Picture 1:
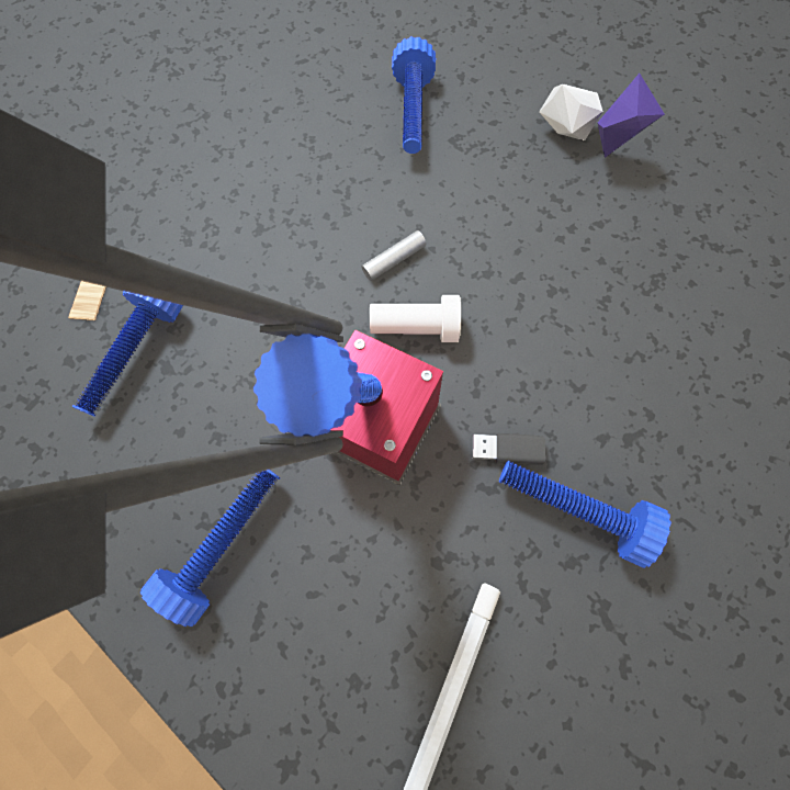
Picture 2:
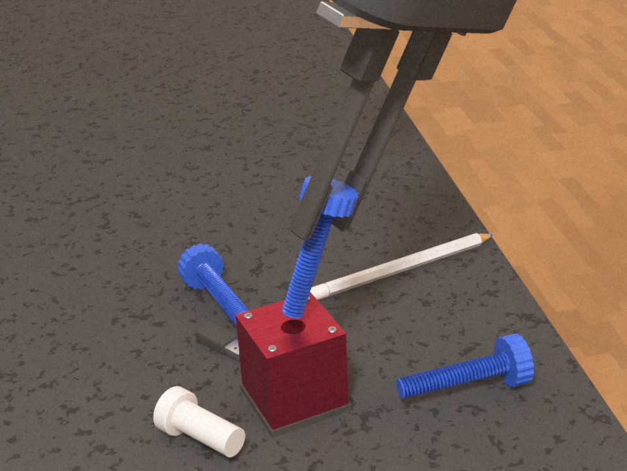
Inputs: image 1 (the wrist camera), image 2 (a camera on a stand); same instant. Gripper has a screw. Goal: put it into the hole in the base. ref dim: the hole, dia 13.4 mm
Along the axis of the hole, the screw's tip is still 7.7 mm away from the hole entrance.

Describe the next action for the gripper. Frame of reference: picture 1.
Swing the screw's rear end 14° right and 16° away from the camera, pivoting on its tip. Move the screw 0.7 mm left and 1.2 mm away from the camera. Then push it straight in.

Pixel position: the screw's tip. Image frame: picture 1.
(368, 388)

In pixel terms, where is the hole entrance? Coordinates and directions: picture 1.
(367, 391)

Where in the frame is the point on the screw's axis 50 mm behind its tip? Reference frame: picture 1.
(330, 386)

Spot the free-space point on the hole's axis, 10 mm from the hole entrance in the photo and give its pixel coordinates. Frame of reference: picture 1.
(365, 384)

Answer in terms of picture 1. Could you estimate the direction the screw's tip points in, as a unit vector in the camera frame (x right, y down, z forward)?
[0.18, 0.00, 0.98]

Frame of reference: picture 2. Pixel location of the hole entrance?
(293, 326)

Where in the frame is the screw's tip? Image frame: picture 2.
(292, 313)

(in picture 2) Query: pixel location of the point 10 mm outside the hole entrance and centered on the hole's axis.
(292, 311)

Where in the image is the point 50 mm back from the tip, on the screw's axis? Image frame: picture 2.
(318, 229)

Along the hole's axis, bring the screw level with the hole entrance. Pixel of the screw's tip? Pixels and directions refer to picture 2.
(292, 325)

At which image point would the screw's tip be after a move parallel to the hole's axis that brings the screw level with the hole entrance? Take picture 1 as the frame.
(369, 393)
